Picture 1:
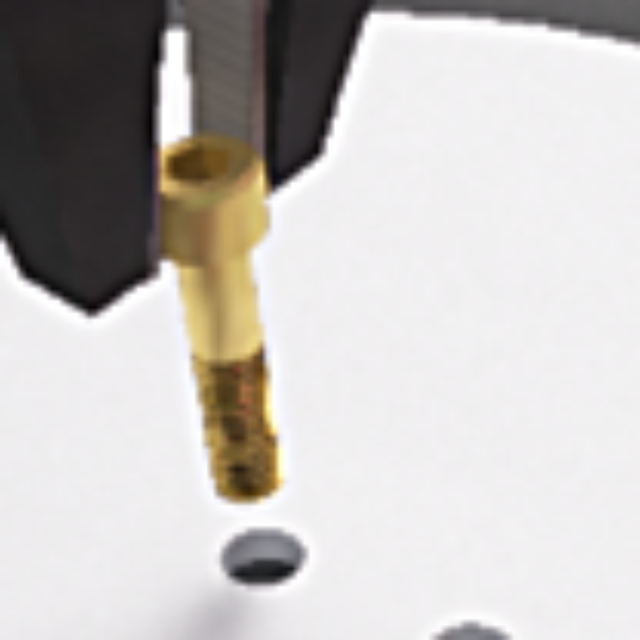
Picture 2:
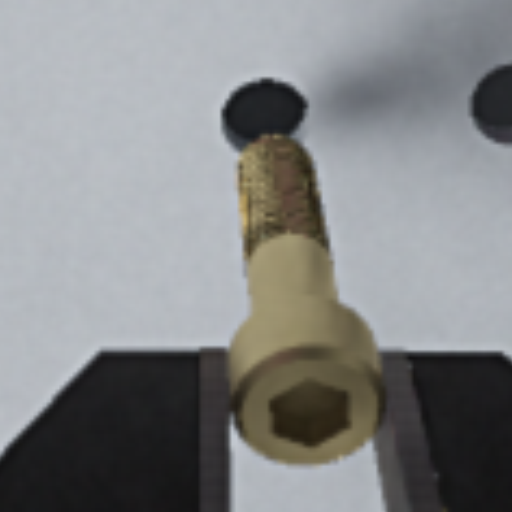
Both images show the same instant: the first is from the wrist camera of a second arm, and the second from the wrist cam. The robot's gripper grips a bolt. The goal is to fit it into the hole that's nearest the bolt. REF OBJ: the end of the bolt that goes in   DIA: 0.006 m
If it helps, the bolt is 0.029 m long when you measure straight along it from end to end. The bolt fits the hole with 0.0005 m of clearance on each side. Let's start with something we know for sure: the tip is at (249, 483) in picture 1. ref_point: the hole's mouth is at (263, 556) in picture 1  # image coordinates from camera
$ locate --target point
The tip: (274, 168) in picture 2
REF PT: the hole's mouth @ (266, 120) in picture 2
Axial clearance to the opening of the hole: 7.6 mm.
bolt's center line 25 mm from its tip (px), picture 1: (204, 211)
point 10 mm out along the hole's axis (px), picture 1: (257, 461)
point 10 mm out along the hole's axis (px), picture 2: (272, 173)
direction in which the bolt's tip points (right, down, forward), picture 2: [-0.04, -0.66, 0.75]
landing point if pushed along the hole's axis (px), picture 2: (269, 128)
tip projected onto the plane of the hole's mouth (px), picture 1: (254, 555)

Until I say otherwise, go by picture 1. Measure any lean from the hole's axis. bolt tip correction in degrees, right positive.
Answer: -4

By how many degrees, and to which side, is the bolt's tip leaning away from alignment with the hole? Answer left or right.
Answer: 4 degrees, right

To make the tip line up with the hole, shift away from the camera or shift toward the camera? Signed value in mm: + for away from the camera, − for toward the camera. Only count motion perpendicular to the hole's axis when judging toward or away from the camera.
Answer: 0

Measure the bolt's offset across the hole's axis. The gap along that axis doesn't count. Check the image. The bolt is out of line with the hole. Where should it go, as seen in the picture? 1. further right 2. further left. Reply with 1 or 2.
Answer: 1

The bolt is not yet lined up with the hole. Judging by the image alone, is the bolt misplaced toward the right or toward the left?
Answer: Toward the left

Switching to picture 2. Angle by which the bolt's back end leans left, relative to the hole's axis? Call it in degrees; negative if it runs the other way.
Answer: 0
